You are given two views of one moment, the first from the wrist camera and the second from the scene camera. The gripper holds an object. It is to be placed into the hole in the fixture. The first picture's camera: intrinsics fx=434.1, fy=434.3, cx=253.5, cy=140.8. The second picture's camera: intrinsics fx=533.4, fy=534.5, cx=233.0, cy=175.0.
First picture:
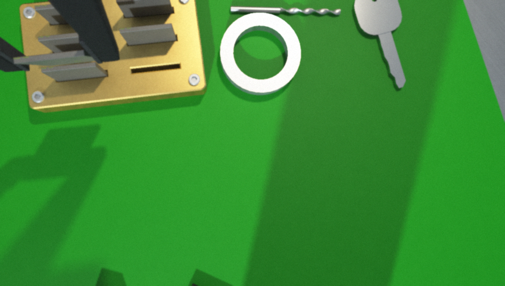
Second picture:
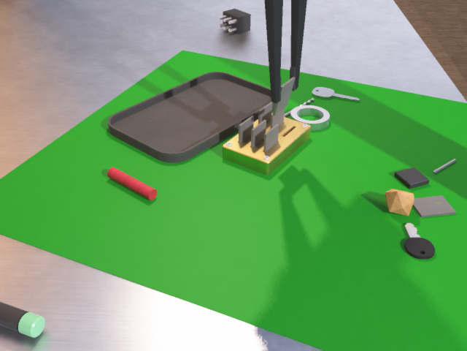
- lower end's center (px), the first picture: (79, 60)
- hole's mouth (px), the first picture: (155, 68)
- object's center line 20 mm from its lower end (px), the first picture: (61, 58)
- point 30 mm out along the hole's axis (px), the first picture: (145, 52)
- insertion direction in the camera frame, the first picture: [-0.08, 0.07, 0.99]
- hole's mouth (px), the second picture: (289, 131)
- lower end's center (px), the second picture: (280, 110)
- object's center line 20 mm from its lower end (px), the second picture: (285, 92)
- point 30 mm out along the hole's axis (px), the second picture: (291, 104)
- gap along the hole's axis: 36 mm
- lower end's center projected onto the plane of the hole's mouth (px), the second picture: (277, 142)
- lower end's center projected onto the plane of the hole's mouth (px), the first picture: (102, 78)

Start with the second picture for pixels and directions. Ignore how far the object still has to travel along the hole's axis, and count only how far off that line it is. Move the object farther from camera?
Yes

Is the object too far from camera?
No

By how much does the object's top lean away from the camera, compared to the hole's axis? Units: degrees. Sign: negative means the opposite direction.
-8

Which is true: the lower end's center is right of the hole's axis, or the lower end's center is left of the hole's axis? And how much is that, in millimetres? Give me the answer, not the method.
10 mm left

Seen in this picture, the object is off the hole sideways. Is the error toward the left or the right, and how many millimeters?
Toward the left, 10 mm

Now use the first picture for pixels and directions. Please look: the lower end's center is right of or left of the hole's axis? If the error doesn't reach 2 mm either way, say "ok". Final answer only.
left

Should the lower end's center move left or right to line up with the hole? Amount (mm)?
26 mm right
